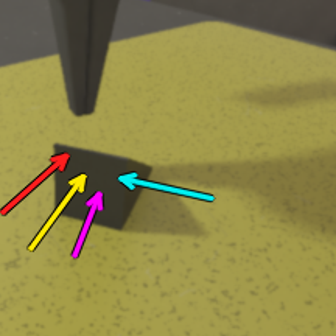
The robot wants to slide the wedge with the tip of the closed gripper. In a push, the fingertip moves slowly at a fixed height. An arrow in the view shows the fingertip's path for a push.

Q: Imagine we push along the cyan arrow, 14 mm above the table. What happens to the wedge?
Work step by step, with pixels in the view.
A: The push goes from (211, 198) to (121, 178).
In the view, it goes mostly left.
The center of mass is at (102, 177).
The push's line passes through the center of mass.
Pushing left, through the center of mass, slides it with almost no turn.
Answer: It slides along with almost no turn.
